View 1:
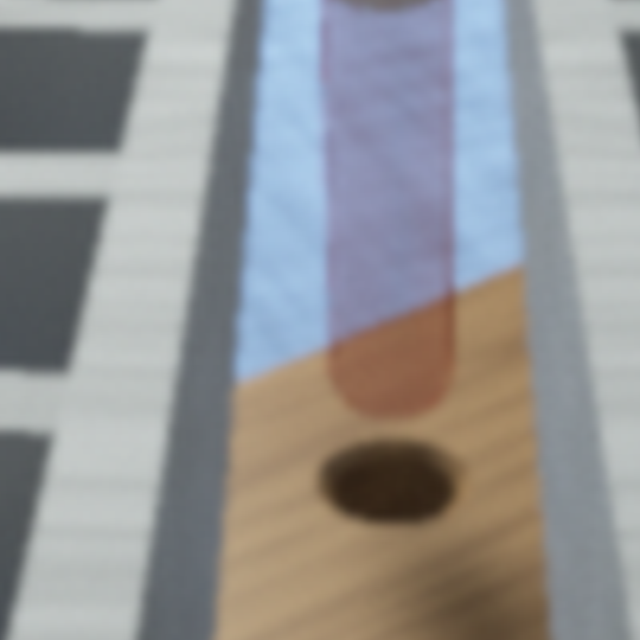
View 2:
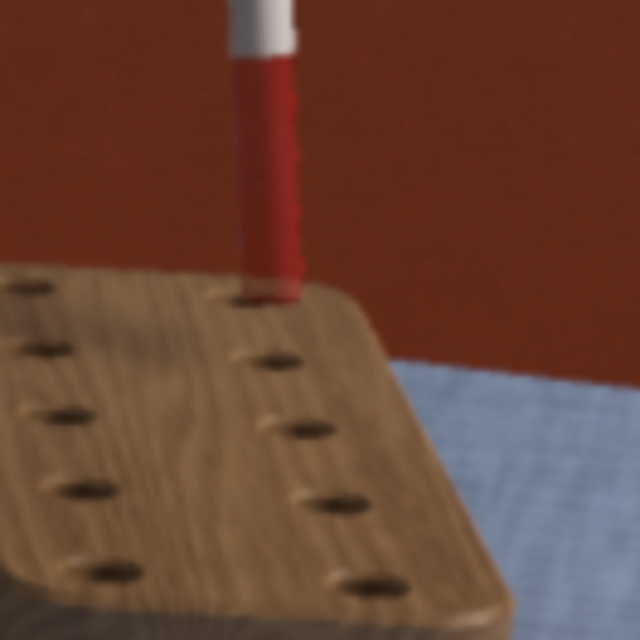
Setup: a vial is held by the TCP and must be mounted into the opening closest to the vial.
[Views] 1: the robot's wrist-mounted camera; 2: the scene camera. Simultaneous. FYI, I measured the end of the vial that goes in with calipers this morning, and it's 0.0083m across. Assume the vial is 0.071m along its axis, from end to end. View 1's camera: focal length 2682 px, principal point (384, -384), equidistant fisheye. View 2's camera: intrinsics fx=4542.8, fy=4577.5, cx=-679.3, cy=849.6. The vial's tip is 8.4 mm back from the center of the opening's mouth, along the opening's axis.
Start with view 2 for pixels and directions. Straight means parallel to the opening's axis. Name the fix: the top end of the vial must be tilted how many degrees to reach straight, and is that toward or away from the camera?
6 degrees toward the camera
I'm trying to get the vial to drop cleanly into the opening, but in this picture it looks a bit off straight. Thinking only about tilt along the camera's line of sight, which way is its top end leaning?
Away from the camera
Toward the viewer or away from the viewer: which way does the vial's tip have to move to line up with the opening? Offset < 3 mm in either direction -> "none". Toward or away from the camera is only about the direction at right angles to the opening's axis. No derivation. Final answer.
none
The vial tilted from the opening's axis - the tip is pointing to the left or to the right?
Right
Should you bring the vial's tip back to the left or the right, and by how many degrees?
The left, 9°
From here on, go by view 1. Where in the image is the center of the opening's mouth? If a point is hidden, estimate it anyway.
(393, 481)
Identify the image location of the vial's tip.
(391, 382)
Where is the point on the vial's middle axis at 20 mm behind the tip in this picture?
(389, 158)
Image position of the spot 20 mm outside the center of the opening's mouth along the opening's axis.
(393, 236)
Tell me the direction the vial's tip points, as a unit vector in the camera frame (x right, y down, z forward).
[0.01, 0.89, 0.47]
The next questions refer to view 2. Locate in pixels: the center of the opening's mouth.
(266, 359)
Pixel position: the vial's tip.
(273, 301)
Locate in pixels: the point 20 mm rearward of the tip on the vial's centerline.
(267, 159)
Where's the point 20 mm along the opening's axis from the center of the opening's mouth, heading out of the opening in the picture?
(282, 221)
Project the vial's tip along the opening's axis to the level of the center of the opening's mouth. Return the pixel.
(266, 359)
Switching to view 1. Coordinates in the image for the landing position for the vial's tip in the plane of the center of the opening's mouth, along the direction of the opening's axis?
(391, 481)
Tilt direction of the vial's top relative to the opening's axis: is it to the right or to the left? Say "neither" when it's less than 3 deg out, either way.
neither
